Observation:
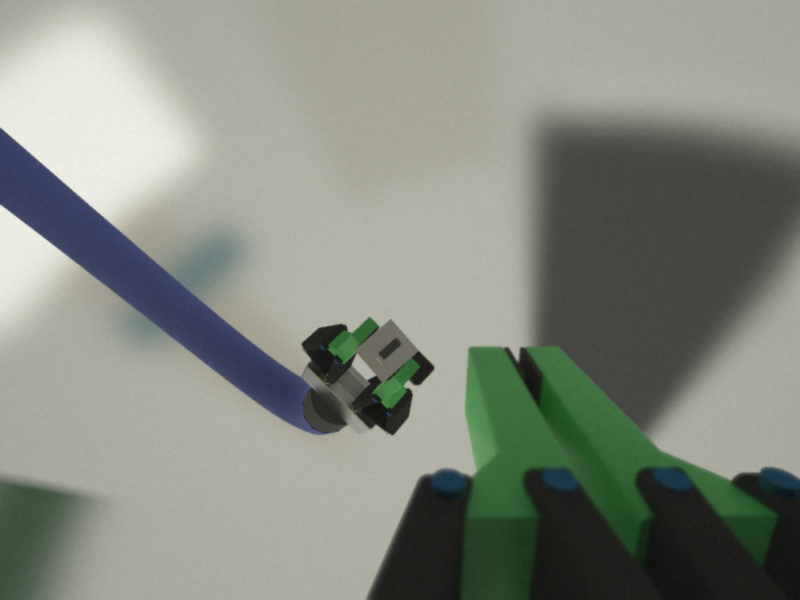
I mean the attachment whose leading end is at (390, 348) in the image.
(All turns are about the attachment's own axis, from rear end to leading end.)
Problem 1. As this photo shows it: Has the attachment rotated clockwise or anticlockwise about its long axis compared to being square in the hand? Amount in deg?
clockwise, 4°
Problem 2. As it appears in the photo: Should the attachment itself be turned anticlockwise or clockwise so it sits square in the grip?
anticlockwise
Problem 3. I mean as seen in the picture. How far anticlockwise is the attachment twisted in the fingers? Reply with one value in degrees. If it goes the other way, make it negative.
-4
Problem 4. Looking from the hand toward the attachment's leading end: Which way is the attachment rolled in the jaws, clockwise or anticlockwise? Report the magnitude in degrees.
anticlockwise, 4°
